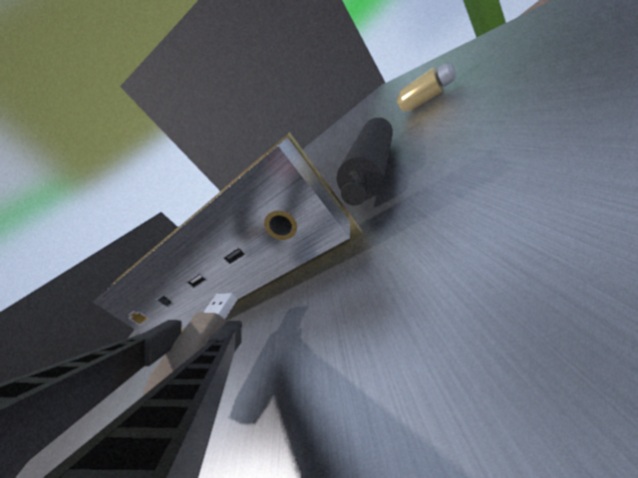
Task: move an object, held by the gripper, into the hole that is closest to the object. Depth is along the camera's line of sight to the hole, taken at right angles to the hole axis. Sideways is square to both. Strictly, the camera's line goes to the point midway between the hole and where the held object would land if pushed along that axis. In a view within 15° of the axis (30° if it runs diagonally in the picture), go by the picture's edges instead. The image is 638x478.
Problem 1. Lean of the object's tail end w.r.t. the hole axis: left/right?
left
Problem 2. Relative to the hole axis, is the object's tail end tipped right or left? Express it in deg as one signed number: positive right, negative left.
-3
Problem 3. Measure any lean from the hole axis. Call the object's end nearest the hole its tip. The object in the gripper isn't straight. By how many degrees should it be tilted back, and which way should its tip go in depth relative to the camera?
17°, tip away from the camera
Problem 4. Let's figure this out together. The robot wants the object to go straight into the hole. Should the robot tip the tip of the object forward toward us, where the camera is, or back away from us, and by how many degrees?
Back away from us, 17 degrees.
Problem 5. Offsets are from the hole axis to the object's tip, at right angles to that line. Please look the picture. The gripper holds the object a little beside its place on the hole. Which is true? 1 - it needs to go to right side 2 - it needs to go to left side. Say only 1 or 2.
2
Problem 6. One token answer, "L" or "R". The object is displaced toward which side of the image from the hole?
R
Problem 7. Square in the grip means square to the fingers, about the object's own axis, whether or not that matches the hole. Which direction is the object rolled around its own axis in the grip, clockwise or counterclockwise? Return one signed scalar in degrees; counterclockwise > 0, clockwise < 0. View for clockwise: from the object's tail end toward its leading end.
30
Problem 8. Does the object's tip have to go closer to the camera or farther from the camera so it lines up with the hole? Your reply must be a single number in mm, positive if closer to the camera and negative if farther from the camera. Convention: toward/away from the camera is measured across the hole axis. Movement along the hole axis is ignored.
6.6
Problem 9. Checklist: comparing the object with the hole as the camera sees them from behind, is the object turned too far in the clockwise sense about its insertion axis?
Yes
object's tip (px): (227, 295)
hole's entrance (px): (234, 256)
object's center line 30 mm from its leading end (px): (186, 357)
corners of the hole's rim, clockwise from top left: (223, 258), (238, 247), (245, 254), (230, 264)
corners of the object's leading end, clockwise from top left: (216, 293), (232, 292), (238, 298), (222, 298)
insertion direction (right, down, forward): [0.12, -0.54, 0.84]
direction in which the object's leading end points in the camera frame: [0.32, -0.68, 0.66]
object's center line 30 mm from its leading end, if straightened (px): (194, 352)
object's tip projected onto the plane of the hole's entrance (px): (241, 270)
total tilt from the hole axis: 17 deg
